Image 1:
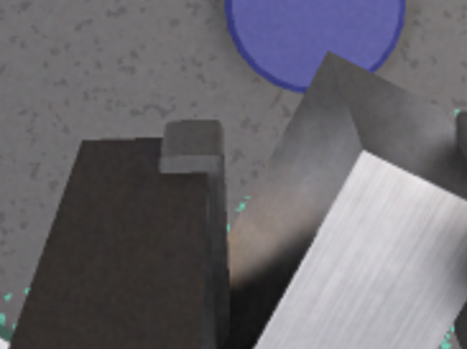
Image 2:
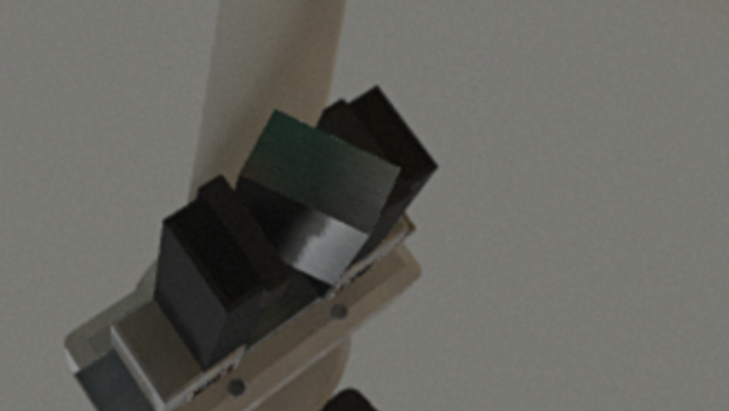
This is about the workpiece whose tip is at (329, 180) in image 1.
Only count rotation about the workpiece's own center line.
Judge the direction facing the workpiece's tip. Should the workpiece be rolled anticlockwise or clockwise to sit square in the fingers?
Clockwise
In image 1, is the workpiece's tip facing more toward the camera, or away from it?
Away
